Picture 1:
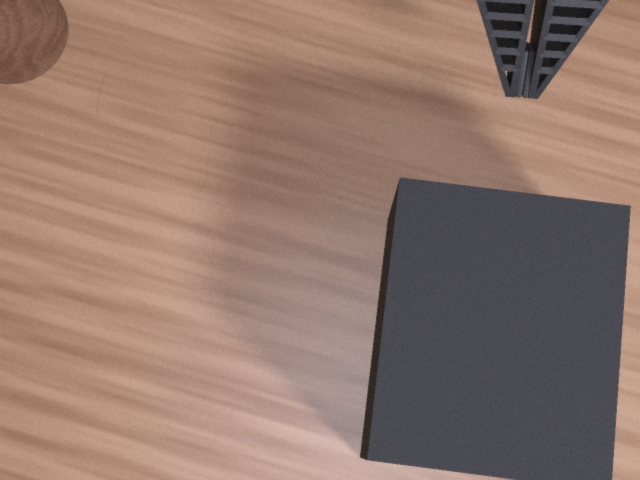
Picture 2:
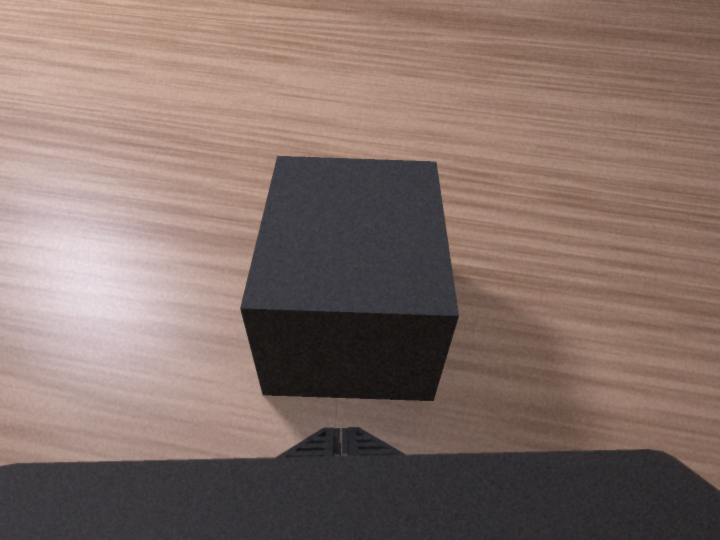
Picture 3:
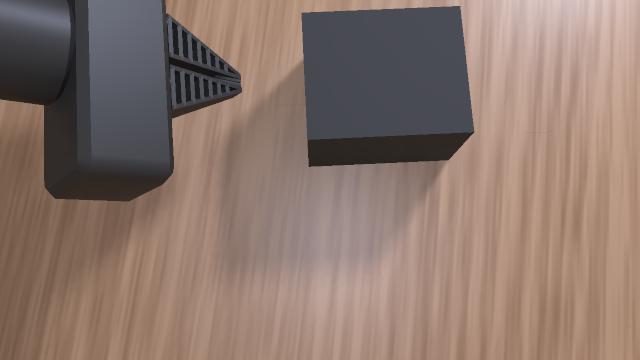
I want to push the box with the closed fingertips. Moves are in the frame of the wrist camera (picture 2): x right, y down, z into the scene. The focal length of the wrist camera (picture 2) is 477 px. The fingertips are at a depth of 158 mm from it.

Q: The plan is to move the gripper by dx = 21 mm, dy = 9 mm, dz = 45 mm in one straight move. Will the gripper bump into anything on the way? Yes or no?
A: No

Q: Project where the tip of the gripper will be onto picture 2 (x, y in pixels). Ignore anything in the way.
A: [394, 424]

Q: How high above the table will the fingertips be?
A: 12 mm
